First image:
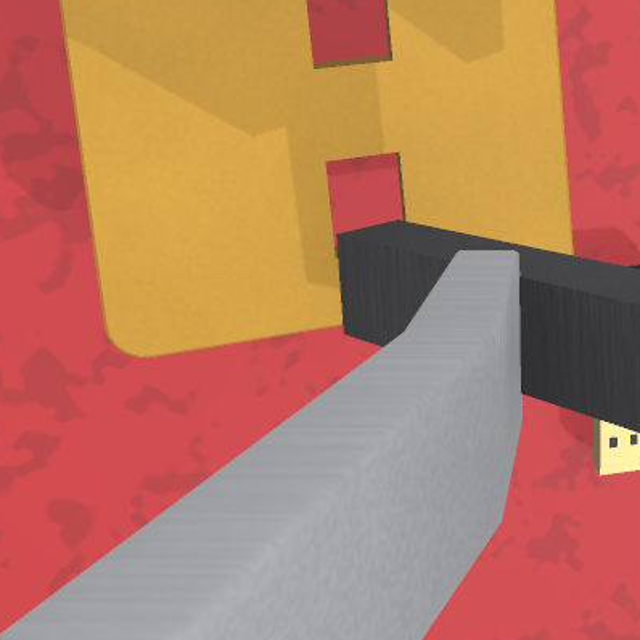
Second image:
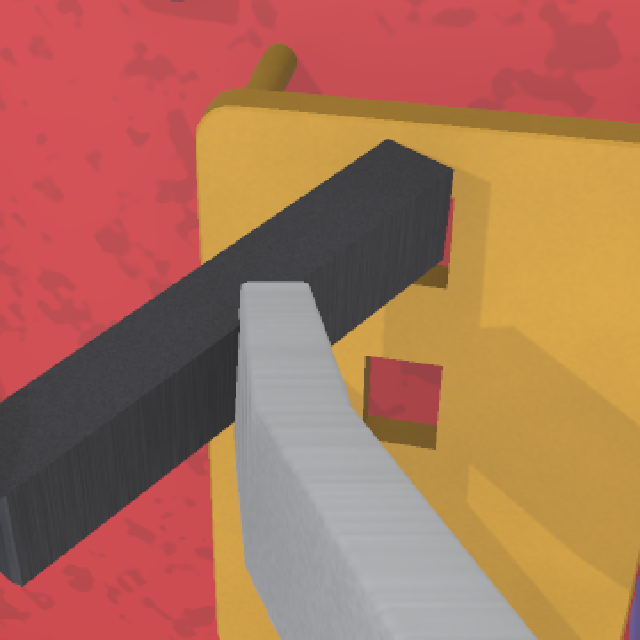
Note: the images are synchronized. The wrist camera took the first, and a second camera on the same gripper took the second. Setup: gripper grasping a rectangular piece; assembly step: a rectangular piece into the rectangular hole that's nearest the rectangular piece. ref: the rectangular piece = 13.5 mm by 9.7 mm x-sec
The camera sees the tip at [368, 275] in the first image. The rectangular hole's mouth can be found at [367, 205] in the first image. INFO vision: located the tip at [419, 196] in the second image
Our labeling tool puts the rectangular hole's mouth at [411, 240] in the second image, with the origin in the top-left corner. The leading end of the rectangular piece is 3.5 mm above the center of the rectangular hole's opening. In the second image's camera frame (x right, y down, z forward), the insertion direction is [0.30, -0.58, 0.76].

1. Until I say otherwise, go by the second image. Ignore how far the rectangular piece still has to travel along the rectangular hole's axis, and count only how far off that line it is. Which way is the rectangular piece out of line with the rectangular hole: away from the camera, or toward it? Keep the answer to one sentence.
It is out of line toward the camera.
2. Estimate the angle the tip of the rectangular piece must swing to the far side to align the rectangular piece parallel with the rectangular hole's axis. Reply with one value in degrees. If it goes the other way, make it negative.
9
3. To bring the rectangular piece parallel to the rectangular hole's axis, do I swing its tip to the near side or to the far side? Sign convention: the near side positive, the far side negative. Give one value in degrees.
-9
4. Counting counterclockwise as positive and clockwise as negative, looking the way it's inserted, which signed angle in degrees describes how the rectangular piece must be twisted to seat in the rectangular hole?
3°
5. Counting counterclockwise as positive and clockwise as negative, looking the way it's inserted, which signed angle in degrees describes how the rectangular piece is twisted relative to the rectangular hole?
-3°
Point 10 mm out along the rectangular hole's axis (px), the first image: [374, 225]
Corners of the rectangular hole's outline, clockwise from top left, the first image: [325, 161], [399, 151], [408, 247], [335, 258]
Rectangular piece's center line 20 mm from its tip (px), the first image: [458, 299]
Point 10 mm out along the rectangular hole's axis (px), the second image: [398, 284]
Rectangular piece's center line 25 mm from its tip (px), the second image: [282, 296]
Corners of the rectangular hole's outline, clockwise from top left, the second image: [374, 189], [454, 198], [447, 288], [370, 279]
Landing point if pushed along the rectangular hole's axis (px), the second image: [423, 182]
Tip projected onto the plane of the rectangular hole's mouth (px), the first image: [366, 266]
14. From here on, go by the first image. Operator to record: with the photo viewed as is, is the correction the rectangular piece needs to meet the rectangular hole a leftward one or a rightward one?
Rightward
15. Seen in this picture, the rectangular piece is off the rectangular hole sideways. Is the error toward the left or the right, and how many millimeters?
Toward the left, 2.6 mm
